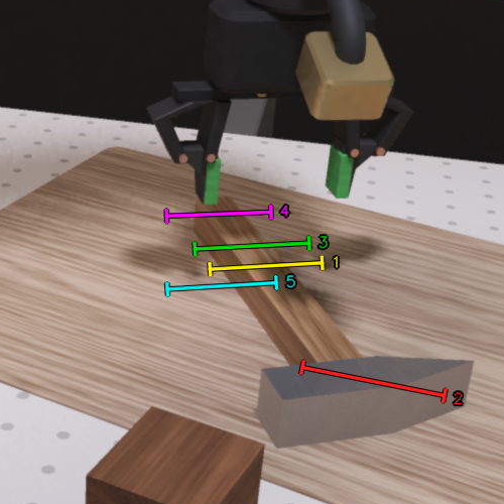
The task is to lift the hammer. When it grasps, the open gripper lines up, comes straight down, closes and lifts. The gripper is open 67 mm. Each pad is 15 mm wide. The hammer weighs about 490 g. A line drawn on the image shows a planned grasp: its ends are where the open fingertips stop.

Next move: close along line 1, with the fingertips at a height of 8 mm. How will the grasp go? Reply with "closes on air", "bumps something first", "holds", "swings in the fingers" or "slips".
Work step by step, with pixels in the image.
Open fingertips: (209, 269) and (322, 262)
Way in: clear.
The fingers overlap it by 12 mm from their tips.
Width at the pads: 23 mm
Once gripped, the pads press on it head-on.
Weight: about 490 g
Center of mass: (340, 383), 131 mm horizontally from the middle of where it's gripped
That's more twist than the pads can resist.
Answer: swings in the fingers
